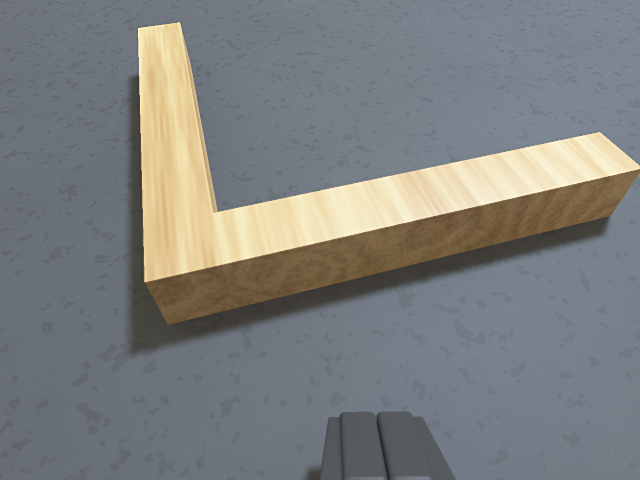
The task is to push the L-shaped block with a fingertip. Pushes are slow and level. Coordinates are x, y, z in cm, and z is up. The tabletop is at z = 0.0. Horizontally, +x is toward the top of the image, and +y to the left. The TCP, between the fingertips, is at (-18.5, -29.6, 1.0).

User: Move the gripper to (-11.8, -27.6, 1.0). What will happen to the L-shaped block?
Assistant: It slides along with almost no turn.

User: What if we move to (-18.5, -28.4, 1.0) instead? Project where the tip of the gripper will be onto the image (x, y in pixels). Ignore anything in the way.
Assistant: (323, 438)
